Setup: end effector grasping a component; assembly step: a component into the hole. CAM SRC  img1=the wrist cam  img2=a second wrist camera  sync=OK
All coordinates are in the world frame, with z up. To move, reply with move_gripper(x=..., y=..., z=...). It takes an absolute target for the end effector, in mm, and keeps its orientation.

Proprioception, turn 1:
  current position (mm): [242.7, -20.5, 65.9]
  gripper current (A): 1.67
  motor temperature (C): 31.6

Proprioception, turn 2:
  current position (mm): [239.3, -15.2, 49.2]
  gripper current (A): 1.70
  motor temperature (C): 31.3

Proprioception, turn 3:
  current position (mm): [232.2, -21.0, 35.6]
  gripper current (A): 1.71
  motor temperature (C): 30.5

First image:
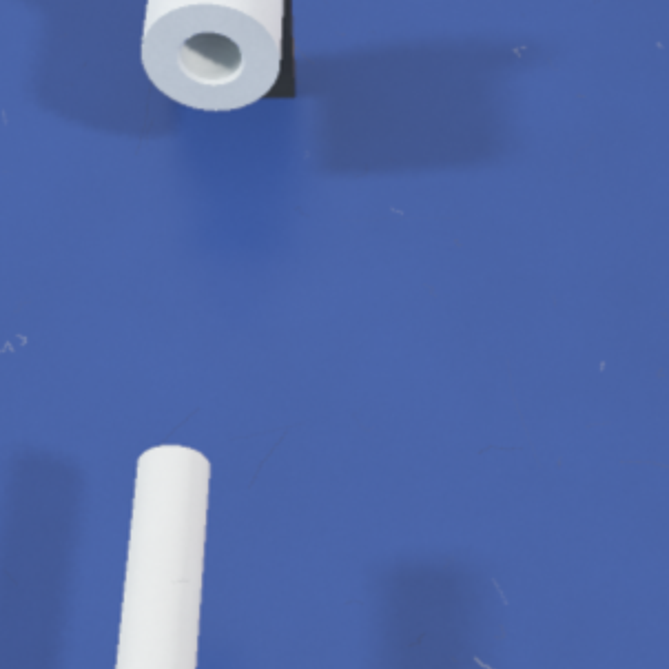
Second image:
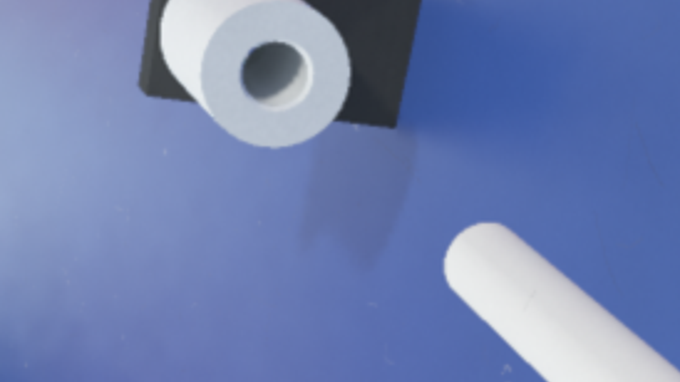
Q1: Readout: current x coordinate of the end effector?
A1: 232.2 mm
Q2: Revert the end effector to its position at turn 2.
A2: move_gripper(x=239.3, y=-15.2, z=49.2)
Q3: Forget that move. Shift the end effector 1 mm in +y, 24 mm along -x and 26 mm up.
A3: move_gripper(x=208.2, y=-20.0, z=61.6)
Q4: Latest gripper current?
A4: 1.71 A
